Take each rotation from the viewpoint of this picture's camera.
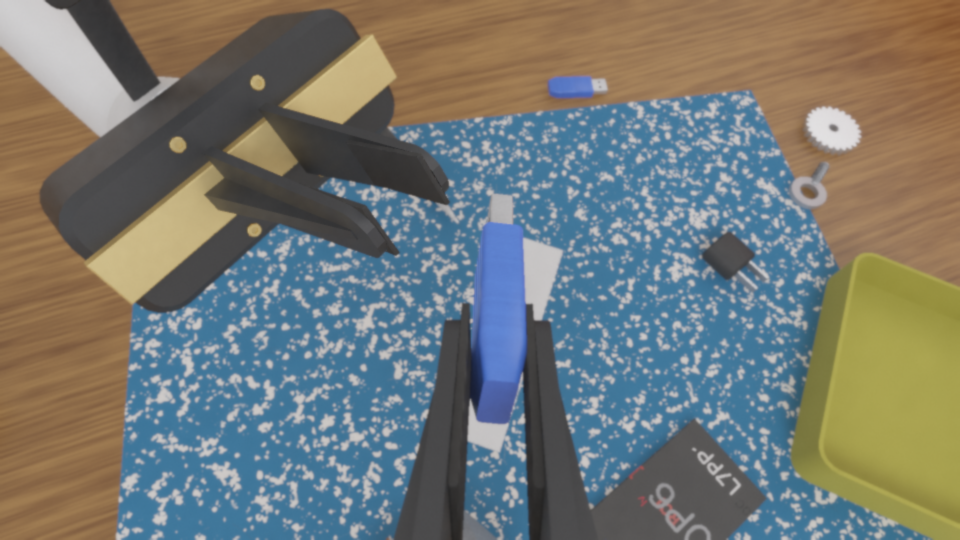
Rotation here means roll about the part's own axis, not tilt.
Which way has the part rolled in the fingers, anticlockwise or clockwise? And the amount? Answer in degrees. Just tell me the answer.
8 degrees clockwise
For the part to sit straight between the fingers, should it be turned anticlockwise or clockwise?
anticlockwise
